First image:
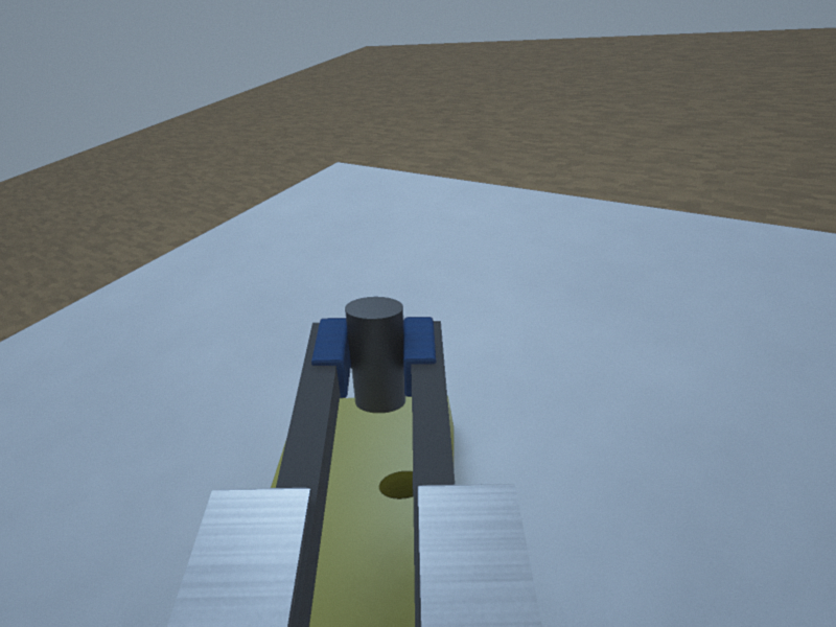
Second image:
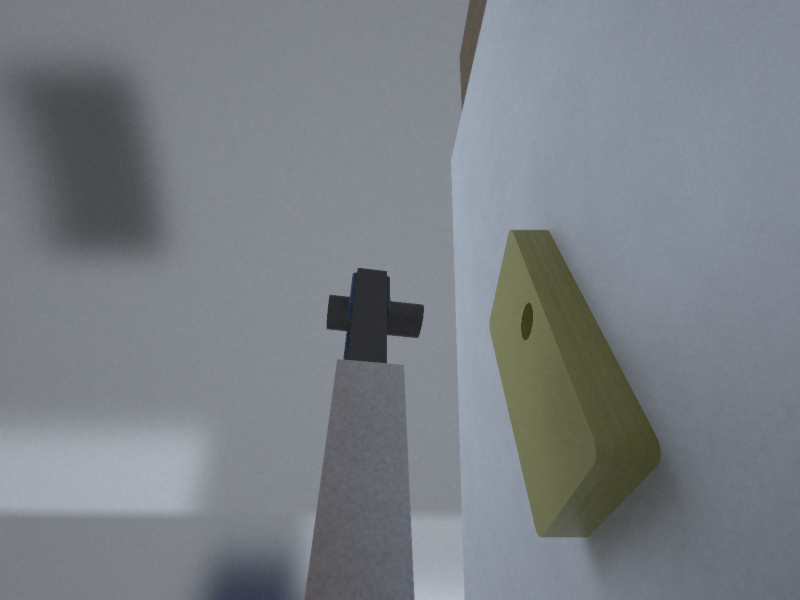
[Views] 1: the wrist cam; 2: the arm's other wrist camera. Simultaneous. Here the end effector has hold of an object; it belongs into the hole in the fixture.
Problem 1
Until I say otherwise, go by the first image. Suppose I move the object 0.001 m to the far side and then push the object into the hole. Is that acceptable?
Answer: Not yet. Tilt the object's back end 8 deg left and 4 deg to the far side, pivoting on its tip. Roll it 4 deg clockwise, as seen from its back end. Then make that move, and push it straight in.

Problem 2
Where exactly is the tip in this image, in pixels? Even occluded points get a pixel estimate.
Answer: [380, 401]

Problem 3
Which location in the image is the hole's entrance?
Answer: [403, 484]

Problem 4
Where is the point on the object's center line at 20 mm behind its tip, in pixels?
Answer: [376, 349]

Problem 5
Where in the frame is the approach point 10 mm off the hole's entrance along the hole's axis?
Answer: [397, 465]

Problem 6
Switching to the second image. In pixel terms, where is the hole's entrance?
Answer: [526, 321]

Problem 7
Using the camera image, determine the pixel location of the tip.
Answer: [420, 321]

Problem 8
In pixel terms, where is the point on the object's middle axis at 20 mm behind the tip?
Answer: [366, 316]

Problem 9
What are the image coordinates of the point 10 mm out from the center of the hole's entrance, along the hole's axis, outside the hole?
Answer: [499, 321]

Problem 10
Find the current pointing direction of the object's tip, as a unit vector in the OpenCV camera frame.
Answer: [0.99, 0.11, 0.11]

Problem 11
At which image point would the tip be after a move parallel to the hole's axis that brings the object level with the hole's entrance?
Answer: [527, 321]

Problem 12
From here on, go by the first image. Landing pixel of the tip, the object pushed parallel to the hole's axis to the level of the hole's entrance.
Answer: [404, 486]

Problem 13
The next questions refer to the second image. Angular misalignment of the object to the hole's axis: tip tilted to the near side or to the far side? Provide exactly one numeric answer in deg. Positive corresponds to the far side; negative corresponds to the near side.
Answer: 7
